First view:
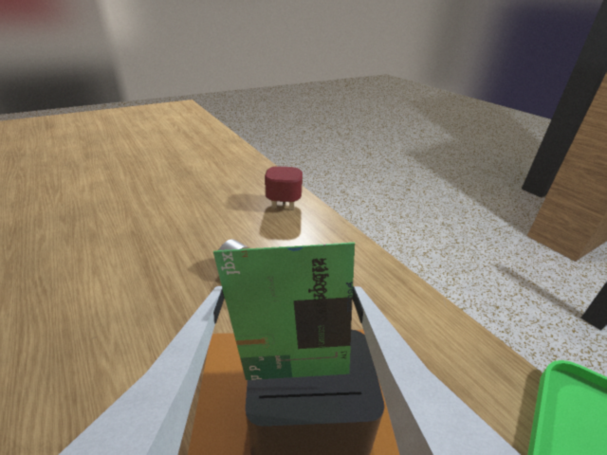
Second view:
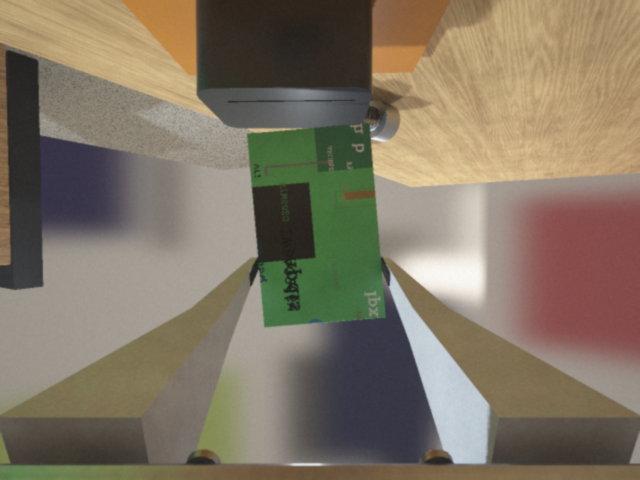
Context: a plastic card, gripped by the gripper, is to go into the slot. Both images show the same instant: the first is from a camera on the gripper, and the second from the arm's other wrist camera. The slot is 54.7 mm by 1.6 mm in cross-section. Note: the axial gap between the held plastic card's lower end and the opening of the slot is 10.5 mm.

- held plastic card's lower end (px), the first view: (297, 376)
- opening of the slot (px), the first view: (310, 395)
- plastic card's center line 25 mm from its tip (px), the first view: (294, 346)
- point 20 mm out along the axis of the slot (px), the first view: (312, 372)
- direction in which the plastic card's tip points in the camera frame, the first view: [0.05, 0.82, 0.57]
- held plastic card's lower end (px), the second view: (308, 128)
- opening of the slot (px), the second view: (291, 101)
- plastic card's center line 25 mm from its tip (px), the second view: (313, 185)
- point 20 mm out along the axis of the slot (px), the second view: (291, 148)
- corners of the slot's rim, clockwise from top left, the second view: (228, 101), (353, 99), (353, 101), (229, 102)
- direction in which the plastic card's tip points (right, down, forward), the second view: [-0.09, -1.00, -0.02]
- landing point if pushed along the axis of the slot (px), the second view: (308, 104)
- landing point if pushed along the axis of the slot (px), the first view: (297, 387)
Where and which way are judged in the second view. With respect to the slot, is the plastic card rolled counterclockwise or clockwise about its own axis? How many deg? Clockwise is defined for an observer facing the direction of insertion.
1 degree clockwise
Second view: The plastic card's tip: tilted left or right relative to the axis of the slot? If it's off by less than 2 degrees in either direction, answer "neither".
left
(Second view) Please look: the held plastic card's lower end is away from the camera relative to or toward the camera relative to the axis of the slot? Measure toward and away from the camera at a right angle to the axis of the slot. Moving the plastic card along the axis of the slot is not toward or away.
away
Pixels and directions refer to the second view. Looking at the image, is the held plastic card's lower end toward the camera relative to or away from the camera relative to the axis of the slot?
away
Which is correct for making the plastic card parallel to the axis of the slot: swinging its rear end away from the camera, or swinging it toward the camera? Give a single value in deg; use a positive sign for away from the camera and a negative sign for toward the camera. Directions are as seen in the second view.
1
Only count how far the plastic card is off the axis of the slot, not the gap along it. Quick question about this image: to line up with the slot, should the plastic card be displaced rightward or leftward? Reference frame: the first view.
It should be displaced rightward.
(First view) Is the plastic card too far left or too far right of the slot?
left
